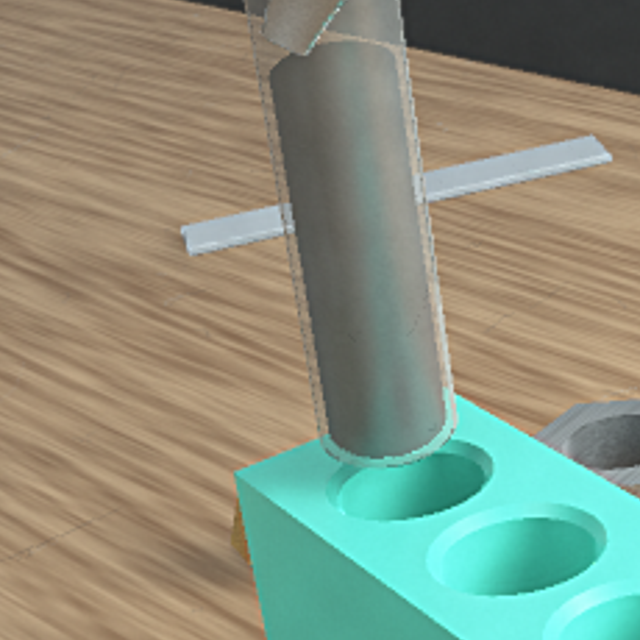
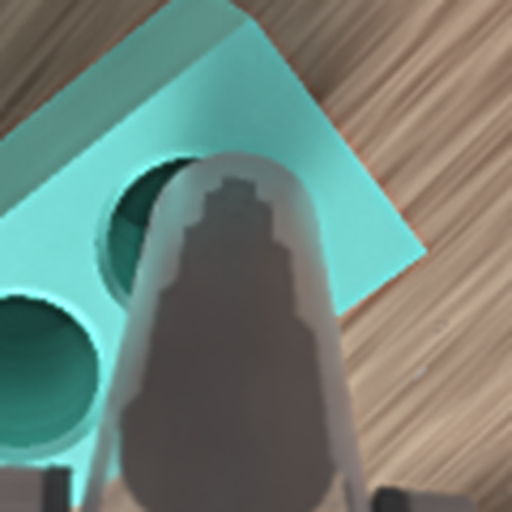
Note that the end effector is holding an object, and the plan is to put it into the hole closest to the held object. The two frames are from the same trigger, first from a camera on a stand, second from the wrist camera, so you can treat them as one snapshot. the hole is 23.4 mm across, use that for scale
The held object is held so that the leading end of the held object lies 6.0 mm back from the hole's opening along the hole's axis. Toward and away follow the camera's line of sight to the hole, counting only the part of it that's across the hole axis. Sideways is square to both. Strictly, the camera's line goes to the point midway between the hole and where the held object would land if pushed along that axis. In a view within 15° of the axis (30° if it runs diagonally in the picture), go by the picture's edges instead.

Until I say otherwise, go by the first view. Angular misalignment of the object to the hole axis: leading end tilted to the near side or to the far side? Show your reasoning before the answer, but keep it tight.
If it were straight, the object would be seen about 64° from end-on
It's seen about 57° from end-on
Its rear end leans 64 - 57 = 7° to the near side, so its leading end points to the far side
So: far side

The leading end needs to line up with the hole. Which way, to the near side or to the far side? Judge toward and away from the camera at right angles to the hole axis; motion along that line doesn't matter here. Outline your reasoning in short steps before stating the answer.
The first view: leading end at (389, 431), hole at (410, 478)
The second view: leading end at (233, 232), hole at (192, 244)
Let g be the gap along the axis, d the offset away from the first view's camera, and s the offset to the right in the first view
s ≈ -2.0 mm
In the first view it looks 7.7 mm out along the axis: 0.89 g + 0.45 d = 7.7
In the second view it looks 5.5 mm across the axis (right is positive): 0.99 d - 0.12 s = 5.5
Solving: g = 6.0 mm, d = 5.3 mm
So: near side

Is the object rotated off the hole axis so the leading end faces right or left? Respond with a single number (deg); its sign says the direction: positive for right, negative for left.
-1
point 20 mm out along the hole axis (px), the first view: (389, 363)
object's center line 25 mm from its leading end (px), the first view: (367, 296)
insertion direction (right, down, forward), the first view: [0.15, 0.94, 0.31]
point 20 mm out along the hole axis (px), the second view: (207, 286)
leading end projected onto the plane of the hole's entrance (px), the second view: (228, 221)
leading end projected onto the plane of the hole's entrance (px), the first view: (394, 465)
